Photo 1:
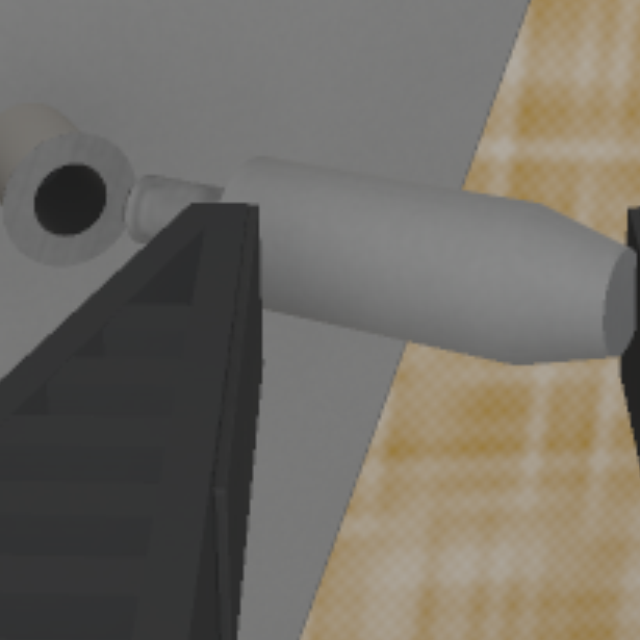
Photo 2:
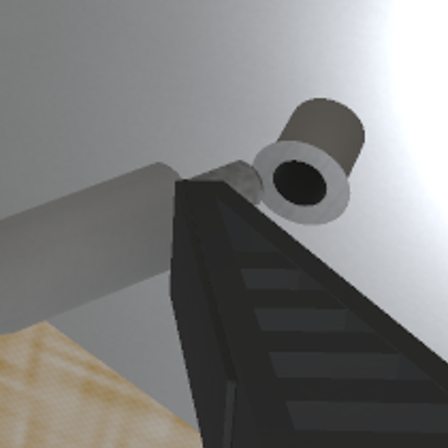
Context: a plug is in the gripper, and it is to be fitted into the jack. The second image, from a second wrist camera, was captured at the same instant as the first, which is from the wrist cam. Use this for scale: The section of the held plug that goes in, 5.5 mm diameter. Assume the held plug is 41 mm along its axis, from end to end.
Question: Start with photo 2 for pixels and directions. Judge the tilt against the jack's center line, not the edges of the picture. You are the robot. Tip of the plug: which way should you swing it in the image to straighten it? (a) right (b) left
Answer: b

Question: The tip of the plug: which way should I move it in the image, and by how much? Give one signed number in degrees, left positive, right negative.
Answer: 32°

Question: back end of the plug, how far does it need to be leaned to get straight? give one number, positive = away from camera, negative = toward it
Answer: -13°

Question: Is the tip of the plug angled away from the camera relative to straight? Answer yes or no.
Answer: no

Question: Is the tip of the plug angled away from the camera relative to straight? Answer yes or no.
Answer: no

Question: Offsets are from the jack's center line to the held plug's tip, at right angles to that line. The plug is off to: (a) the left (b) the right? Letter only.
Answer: a
